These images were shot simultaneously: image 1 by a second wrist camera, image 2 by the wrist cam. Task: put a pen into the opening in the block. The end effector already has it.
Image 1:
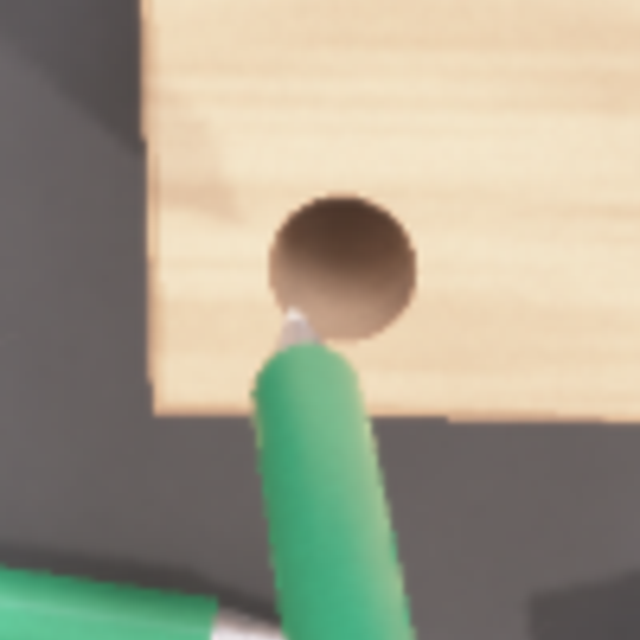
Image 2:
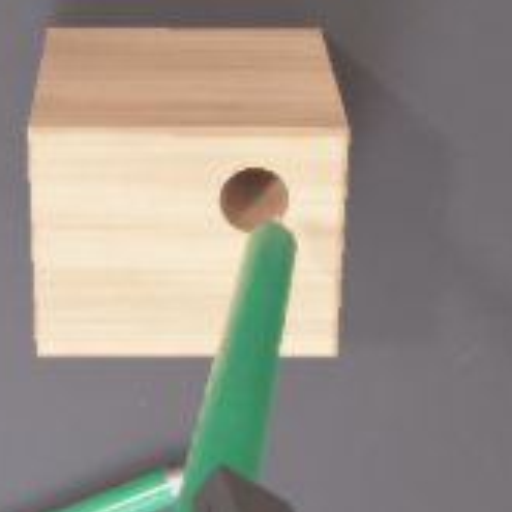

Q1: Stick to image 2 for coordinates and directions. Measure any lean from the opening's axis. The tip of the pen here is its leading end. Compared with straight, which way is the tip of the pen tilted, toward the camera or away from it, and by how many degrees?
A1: Away from the camera, 6°

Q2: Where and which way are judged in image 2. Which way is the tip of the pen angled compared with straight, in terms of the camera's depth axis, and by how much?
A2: Away from the camera, 6°

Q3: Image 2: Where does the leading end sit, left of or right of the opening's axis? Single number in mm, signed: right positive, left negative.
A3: 3.2

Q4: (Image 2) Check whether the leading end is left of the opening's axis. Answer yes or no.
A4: no

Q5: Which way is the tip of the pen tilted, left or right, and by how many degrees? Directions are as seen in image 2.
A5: Right, 6 degrees

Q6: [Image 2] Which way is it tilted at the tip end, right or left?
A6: right
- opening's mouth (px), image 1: (342, 269)
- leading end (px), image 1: (293, 314)
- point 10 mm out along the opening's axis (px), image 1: (335, 308)
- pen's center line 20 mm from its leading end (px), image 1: (312, 427)
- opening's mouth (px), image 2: (254, 200)
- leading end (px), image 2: (277, 218)
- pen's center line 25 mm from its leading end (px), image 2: (266, 270)
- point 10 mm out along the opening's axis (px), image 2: (257, 224)
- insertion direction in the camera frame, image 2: [-0.02, -0.49, 0.87]
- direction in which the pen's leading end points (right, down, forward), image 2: [0.10, -0.40, 0.91]
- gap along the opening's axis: 9.4 mm
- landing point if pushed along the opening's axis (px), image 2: (274, 196)
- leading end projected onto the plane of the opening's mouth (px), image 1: (300, 278)

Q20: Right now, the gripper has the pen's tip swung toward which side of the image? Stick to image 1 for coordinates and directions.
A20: Left

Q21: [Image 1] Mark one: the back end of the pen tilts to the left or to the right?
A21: right
